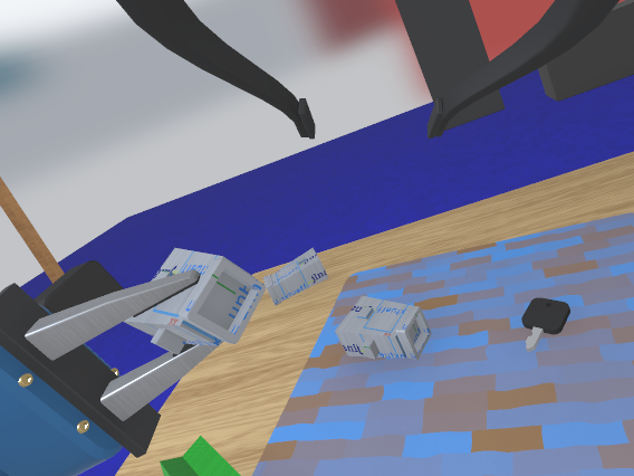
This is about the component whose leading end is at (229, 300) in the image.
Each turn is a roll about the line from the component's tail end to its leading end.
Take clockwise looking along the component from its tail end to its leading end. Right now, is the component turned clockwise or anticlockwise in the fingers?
clockwise
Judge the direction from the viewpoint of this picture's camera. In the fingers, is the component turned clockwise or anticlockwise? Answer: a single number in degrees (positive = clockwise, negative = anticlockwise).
-13.9
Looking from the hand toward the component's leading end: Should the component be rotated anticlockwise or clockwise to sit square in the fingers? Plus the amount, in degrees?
anticlockwise, 13.9°
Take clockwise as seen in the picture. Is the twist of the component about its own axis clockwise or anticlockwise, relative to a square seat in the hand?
anticlockwise
